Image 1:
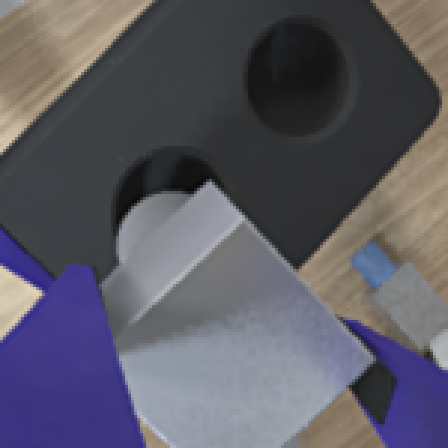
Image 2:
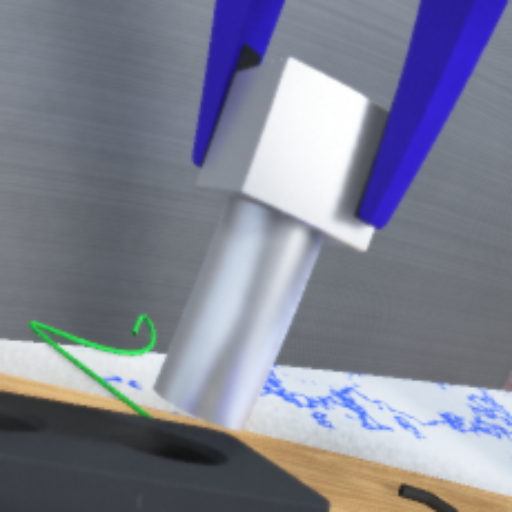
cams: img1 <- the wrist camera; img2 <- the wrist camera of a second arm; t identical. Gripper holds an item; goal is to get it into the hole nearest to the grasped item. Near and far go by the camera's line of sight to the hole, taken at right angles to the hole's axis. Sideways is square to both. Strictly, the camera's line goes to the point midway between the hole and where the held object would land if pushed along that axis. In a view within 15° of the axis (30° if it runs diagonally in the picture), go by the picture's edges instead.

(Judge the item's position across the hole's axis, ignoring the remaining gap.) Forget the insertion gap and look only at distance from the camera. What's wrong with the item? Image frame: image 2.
Too far from the camera.

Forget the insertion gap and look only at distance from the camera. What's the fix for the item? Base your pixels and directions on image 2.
Move it toward the camera.

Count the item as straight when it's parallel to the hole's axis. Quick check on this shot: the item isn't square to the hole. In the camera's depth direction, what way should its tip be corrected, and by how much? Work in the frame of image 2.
Toward the camera, 3°

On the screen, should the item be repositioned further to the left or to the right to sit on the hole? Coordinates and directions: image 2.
It should be repositioned further to the left.

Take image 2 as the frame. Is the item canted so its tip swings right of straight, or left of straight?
Left

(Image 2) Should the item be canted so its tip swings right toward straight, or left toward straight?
Right

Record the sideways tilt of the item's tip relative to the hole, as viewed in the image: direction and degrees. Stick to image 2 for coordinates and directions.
Left, 10°
